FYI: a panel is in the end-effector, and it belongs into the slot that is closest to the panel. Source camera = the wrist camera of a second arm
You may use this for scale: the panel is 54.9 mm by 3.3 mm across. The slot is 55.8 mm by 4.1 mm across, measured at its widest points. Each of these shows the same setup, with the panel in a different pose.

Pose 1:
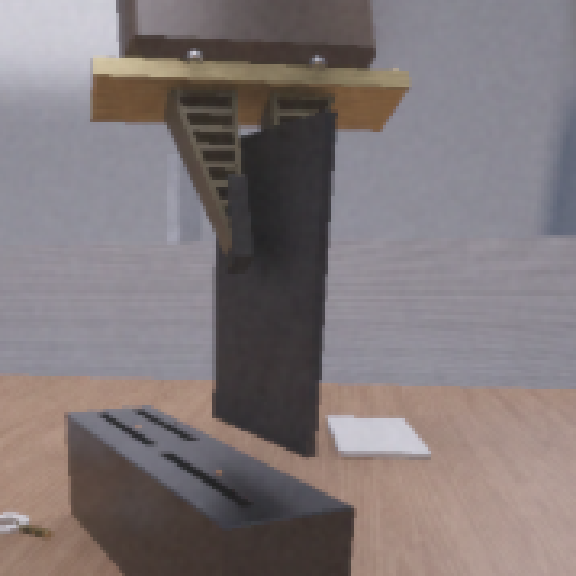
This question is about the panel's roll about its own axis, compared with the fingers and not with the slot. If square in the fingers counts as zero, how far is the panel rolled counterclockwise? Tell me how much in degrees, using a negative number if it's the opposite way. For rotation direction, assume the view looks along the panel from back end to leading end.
14

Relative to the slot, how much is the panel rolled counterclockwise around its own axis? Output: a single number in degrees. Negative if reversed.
0

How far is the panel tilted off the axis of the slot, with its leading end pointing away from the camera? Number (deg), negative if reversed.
0

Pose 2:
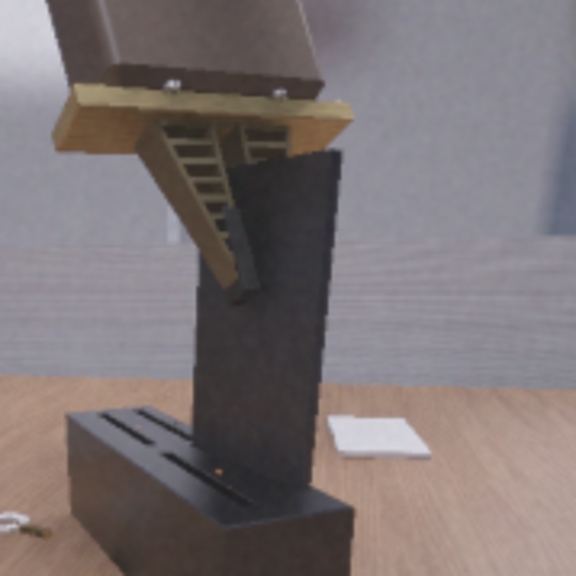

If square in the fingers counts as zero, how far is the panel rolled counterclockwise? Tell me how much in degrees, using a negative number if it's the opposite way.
0

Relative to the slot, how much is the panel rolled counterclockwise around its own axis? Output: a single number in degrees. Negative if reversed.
7

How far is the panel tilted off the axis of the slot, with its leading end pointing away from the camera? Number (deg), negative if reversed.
-1

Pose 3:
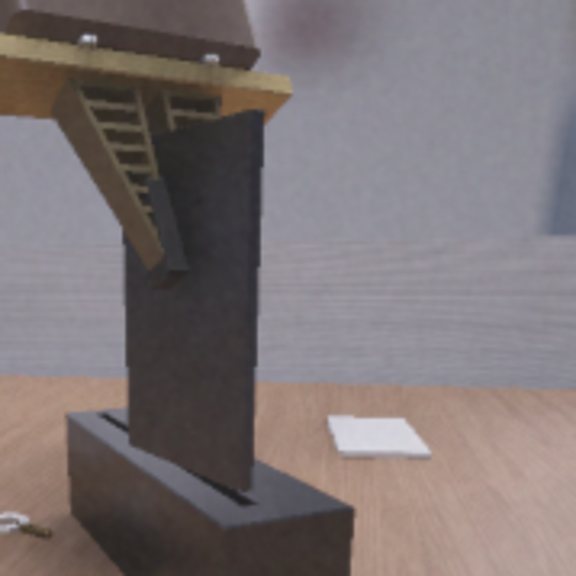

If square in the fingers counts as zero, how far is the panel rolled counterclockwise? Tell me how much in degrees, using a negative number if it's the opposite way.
0

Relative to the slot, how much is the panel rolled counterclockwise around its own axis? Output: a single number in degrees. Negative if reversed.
10

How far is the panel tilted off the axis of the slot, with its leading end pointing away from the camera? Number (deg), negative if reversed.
0

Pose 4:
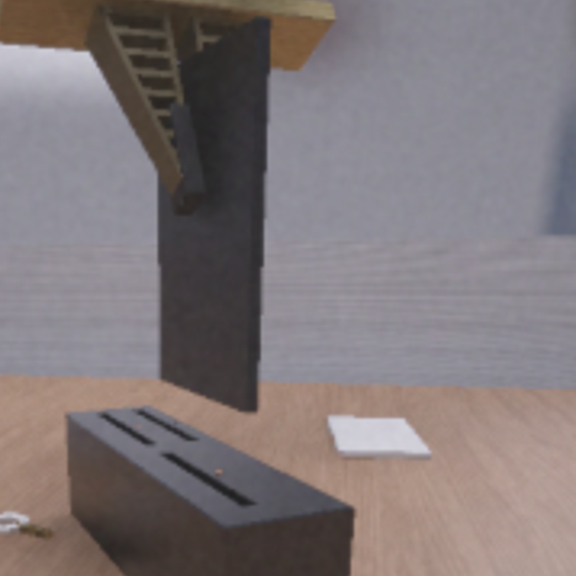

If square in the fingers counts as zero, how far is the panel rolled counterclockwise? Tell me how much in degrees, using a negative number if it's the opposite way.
0

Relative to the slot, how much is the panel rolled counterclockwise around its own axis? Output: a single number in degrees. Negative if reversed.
0

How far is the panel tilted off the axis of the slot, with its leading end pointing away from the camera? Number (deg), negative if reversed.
0

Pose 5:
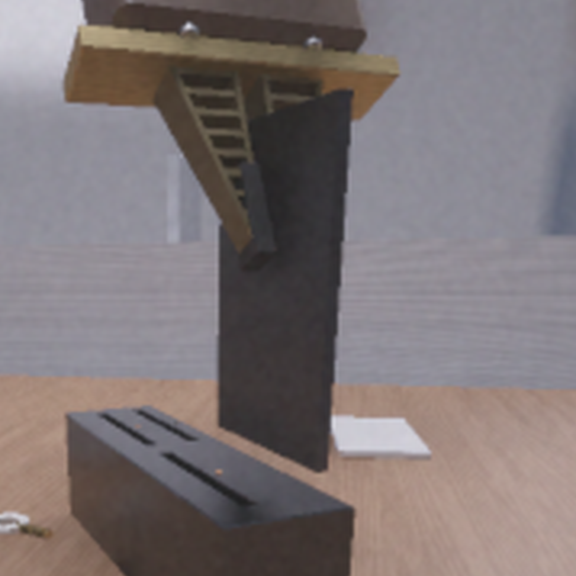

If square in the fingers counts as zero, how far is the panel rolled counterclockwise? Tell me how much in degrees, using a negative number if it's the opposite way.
0

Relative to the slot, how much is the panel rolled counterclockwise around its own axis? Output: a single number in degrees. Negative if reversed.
-1

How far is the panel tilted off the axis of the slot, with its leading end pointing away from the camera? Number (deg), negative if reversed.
0

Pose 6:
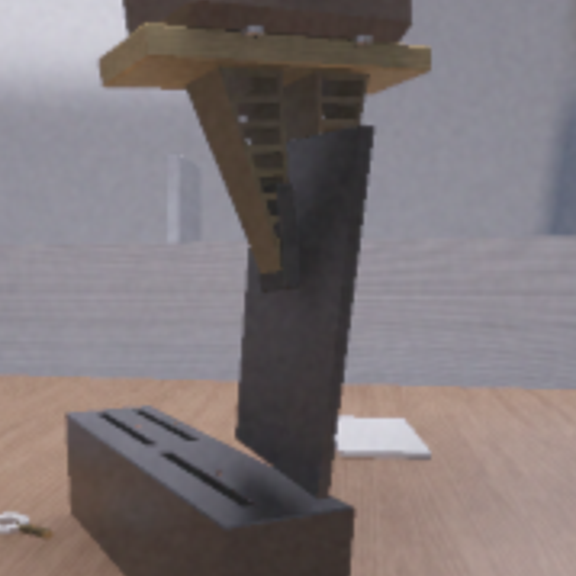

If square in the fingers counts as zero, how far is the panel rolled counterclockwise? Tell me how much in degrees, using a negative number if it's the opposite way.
-19

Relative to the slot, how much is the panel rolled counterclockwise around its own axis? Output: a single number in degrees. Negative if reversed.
-6

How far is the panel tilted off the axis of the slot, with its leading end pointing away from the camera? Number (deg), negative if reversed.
1
